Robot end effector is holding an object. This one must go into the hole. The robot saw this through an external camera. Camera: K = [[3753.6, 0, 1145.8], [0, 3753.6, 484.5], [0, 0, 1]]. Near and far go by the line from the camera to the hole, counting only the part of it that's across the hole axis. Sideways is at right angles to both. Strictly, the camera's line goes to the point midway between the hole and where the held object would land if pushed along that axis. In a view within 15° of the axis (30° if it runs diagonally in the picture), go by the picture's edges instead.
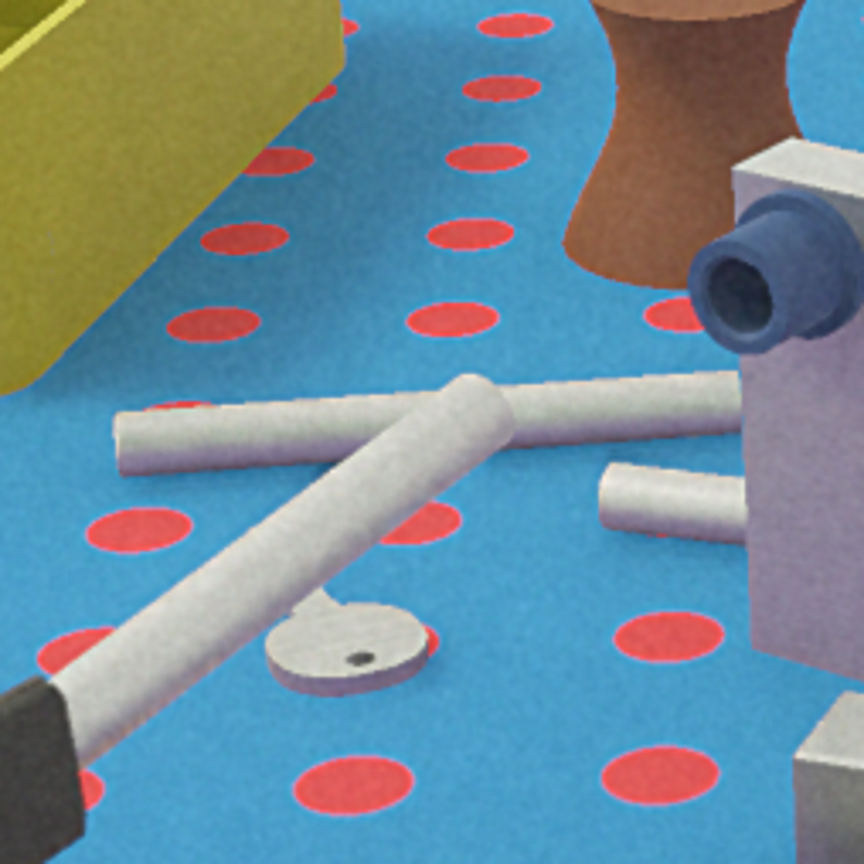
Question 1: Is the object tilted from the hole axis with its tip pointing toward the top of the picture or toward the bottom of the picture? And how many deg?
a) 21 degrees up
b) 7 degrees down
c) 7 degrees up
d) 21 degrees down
c
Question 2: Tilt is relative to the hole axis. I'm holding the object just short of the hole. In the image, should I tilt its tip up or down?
Down
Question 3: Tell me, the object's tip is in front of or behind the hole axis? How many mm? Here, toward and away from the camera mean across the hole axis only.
9 mm behind
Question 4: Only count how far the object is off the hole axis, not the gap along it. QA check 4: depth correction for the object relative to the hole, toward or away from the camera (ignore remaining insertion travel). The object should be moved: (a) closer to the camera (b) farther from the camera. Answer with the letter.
a
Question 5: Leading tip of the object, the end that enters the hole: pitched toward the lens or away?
Toward the lens
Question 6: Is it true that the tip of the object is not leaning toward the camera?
No
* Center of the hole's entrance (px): [737, 298]
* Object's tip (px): [482, 410]
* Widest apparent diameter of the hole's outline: 80 px
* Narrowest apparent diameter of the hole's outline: 59 px
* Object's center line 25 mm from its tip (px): [341, 517]
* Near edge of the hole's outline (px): [763, 284]
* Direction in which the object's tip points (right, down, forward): [0.49, -0.48, 0.73]
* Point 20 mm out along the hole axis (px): [636, 353]
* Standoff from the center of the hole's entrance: 37 mm
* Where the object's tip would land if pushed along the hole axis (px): [677, 304]
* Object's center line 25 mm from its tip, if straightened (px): [335, 489]
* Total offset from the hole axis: 9 mm
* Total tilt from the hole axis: 8 degrees
